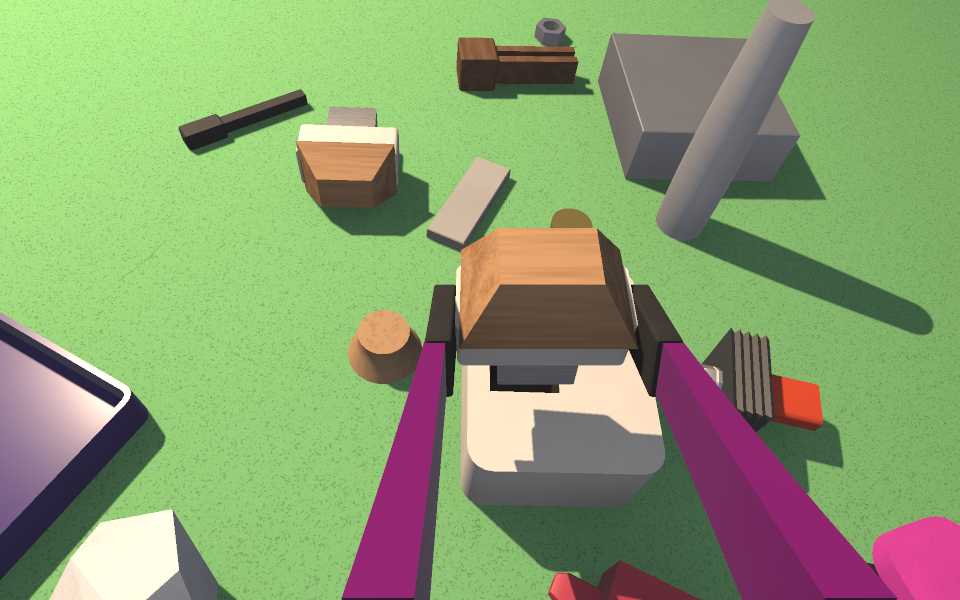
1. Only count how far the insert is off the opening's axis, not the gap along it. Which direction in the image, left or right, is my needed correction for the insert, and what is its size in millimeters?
Left, 2.8 mm
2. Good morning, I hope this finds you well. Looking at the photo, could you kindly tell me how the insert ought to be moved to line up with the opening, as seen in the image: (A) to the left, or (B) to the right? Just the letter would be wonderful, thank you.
A
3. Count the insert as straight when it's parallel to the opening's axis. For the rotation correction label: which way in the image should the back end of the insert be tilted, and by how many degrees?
Right, 5°
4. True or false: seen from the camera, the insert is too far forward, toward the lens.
True
